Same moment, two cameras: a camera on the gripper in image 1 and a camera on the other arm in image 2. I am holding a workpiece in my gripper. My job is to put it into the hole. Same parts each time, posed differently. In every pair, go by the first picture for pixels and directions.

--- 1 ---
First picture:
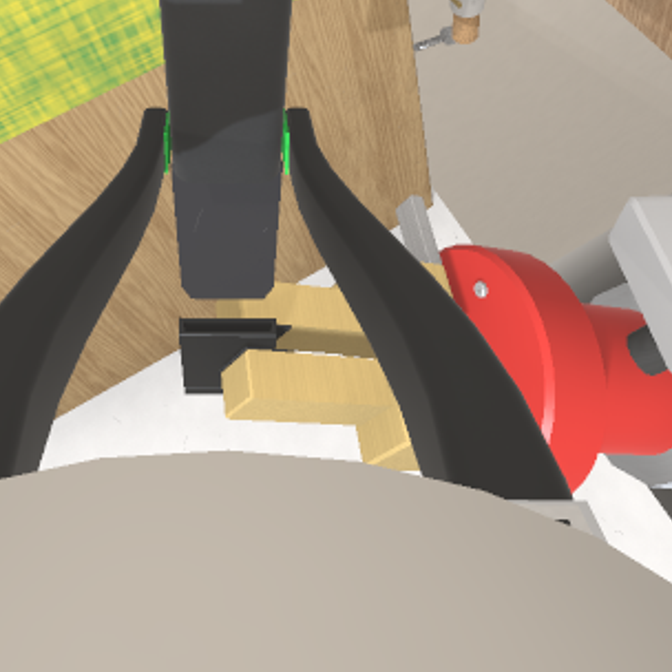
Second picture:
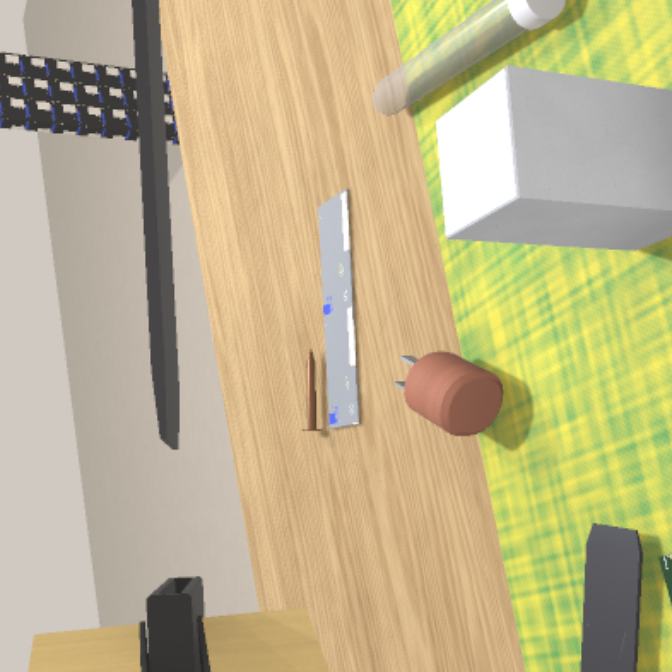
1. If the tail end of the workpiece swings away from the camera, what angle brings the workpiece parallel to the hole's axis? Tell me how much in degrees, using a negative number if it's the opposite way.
0
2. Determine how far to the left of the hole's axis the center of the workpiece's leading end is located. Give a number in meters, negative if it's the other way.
0.000
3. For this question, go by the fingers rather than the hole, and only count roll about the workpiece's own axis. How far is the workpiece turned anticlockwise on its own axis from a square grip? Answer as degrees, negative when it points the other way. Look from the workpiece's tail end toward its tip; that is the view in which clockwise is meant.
0
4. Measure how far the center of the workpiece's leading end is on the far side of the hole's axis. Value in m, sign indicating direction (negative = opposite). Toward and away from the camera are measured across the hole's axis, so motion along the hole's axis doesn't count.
0.000
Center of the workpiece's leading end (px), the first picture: [227, 297]

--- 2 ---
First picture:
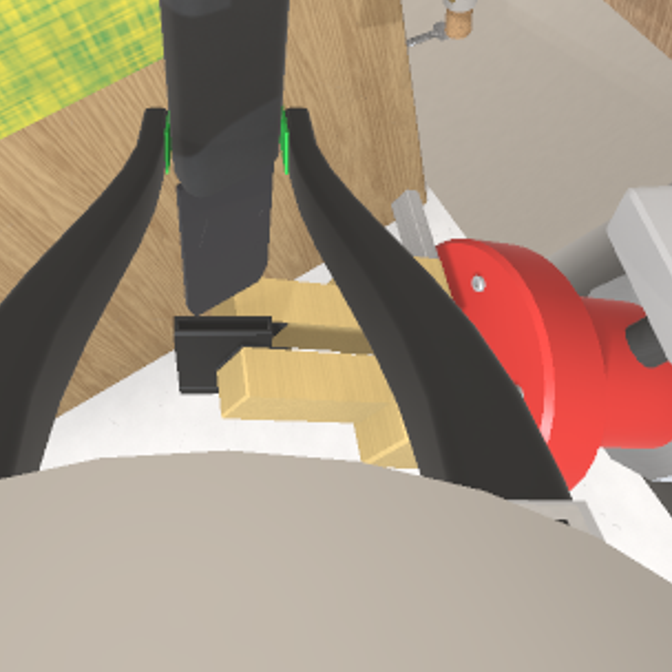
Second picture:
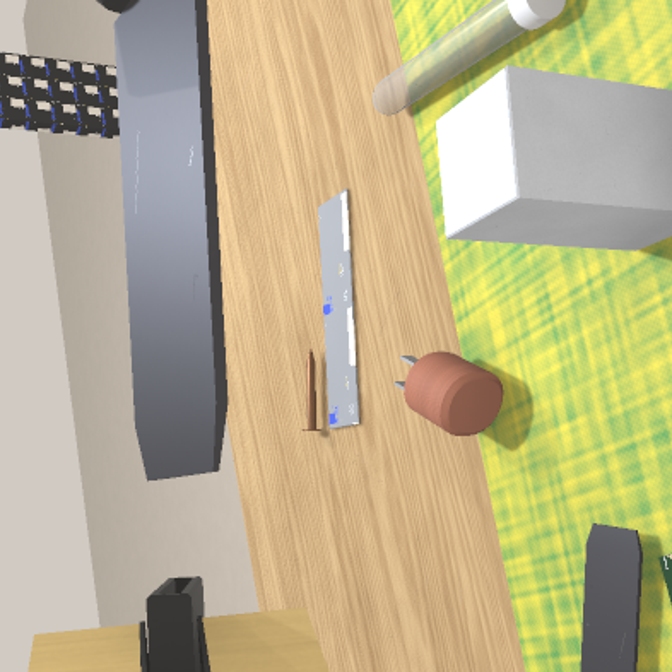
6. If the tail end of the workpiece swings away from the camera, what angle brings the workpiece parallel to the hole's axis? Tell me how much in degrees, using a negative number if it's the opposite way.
0
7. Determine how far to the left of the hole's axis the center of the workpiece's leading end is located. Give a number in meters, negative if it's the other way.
-0.001
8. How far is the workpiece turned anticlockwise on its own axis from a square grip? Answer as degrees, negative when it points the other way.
30
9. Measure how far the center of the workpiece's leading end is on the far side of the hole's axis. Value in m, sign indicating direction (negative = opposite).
0.001
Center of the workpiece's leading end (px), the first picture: [227, 297]

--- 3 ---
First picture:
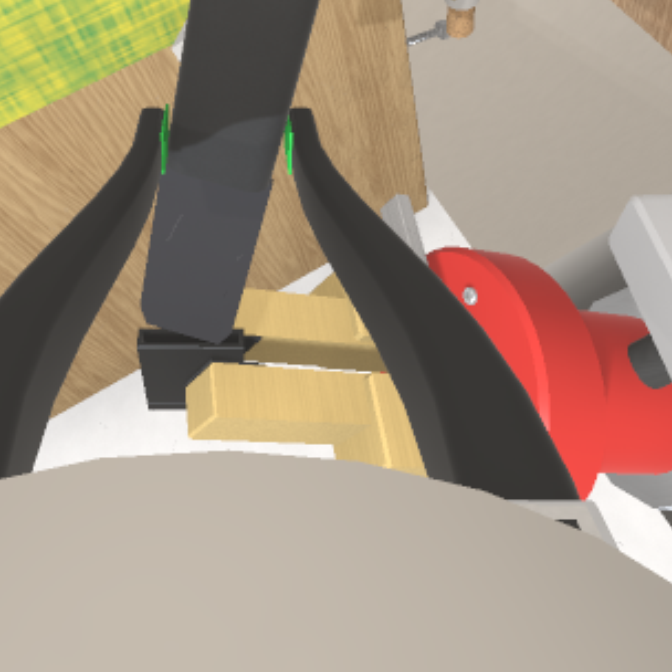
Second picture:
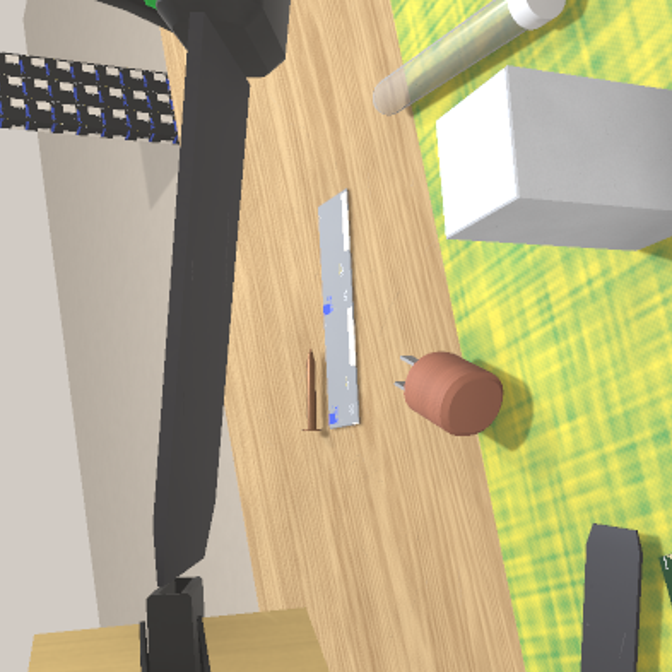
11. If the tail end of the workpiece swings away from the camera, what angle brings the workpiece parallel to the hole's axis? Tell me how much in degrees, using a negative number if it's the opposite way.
-7
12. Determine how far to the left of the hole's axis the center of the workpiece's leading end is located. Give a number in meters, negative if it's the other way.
0.002
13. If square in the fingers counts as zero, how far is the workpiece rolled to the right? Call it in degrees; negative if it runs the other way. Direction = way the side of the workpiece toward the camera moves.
-11
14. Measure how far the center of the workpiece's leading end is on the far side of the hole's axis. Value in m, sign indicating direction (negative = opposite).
0.001
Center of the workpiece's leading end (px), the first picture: [182, 332]

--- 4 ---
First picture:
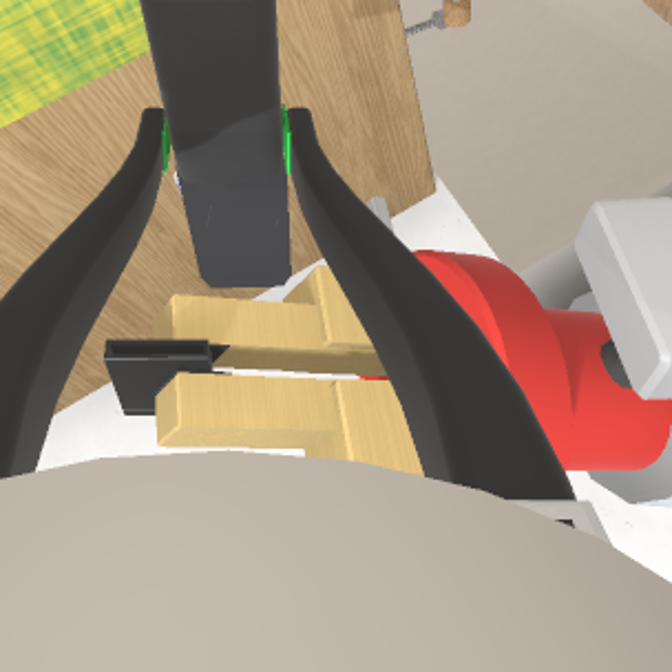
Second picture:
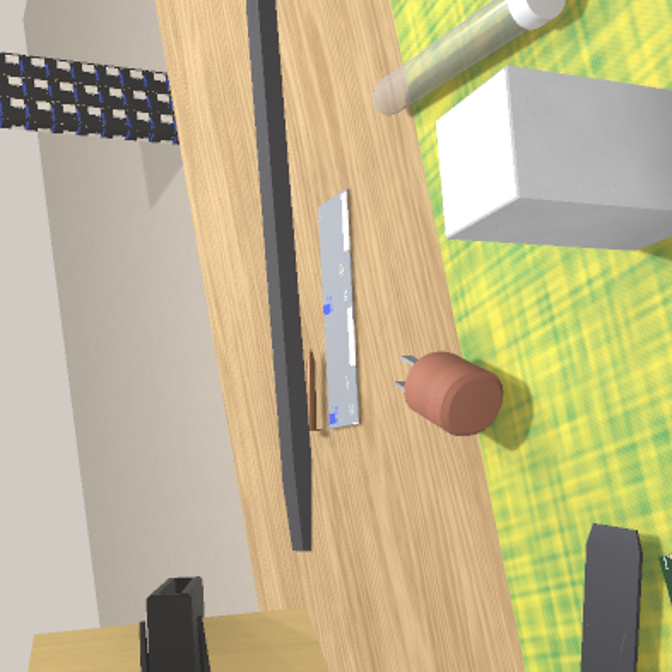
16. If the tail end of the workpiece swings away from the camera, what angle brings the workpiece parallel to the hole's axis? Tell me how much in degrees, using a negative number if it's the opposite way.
1
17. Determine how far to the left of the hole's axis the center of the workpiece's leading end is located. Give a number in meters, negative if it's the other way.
-0.027
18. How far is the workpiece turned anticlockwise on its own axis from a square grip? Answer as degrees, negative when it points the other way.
0
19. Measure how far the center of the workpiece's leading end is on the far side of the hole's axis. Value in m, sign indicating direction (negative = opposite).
0.011
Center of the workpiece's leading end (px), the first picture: [247, 286]

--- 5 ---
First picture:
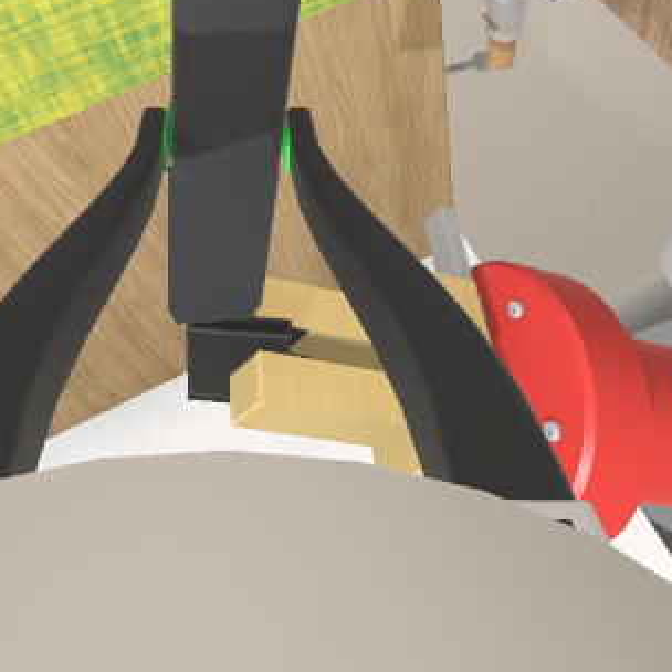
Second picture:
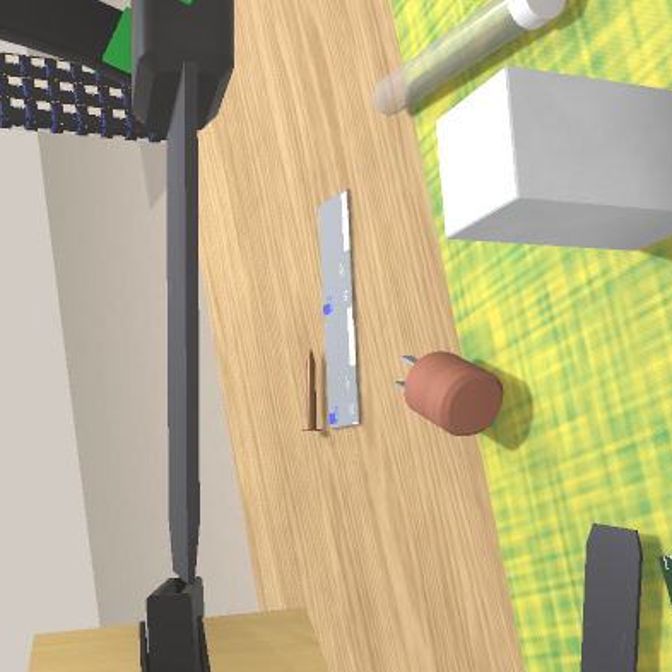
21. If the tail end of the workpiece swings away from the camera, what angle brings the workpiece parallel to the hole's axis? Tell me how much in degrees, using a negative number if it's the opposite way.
-3
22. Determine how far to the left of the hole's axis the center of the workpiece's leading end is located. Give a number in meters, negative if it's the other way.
0.007
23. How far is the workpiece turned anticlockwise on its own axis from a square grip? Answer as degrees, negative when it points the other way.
7
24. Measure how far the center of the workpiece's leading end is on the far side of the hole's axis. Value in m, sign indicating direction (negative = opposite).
0.000
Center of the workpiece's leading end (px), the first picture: [213, 320]

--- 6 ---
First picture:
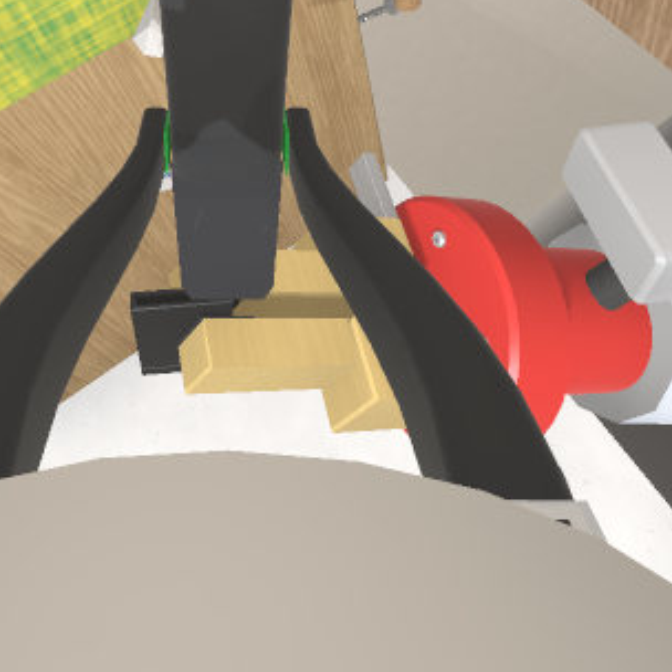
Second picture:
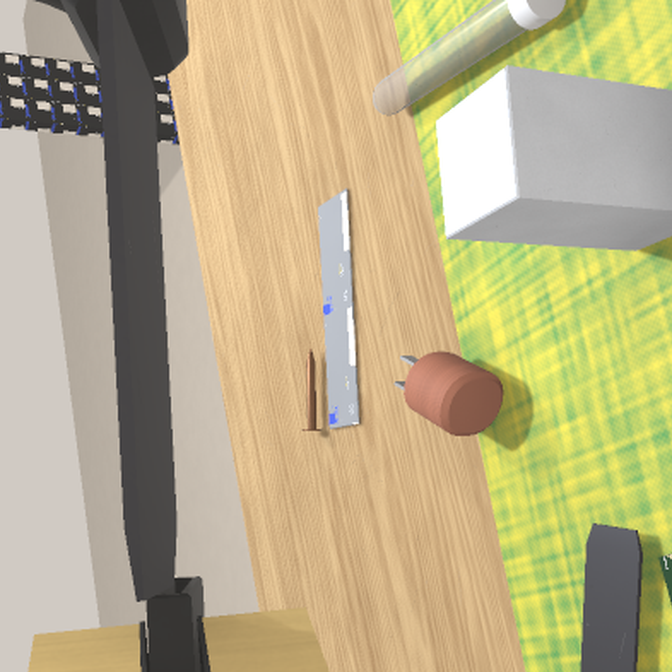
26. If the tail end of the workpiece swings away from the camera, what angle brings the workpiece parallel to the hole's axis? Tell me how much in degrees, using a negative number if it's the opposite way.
0
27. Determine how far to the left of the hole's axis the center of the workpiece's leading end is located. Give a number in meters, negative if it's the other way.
-0.013
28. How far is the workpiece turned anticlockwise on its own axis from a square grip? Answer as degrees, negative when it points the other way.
0
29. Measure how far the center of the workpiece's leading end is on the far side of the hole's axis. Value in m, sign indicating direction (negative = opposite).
-0.001
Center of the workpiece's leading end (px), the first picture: [227, 297]
